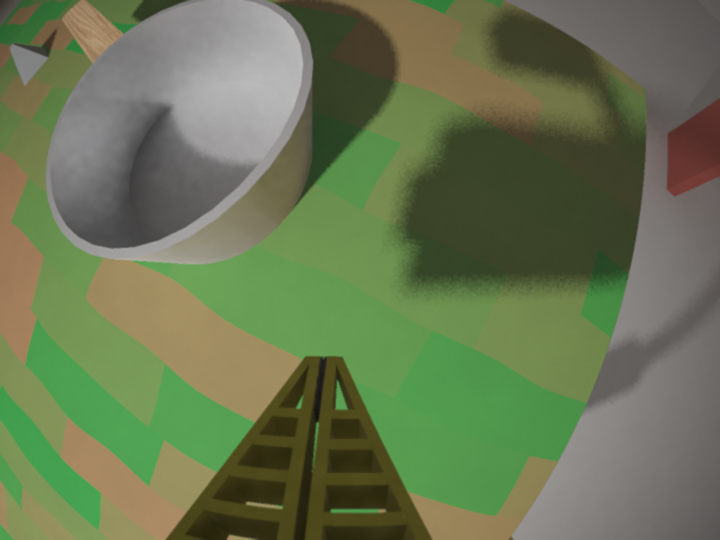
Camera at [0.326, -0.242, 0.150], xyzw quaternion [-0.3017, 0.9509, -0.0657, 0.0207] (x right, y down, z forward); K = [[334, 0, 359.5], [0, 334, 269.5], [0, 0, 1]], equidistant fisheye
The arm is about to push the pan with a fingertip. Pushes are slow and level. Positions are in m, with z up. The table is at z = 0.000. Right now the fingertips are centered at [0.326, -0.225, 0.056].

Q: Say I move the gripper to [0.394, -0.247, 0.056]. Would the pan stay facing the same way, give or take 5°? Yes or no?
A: Yes

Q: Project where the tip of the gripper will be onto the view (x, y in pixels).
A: [201, 179]

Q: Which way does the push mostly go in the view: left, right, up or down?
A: up

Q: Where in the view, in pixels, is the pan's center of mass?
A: [183, 131]

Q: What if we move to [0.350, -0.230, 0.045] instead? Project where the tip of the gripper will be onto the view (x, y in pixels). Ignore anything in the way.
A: [278, 302]

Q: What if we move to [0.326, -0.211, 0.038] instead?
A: [307, 389]

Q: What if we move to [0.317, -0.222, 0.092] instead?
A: [337, 432]

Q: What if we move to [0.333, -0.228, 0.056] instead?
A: [310, 341]

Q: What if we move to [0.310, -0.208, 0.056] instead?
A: [338, 440]

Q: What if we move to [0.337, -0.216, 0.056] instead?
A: [277, 364]
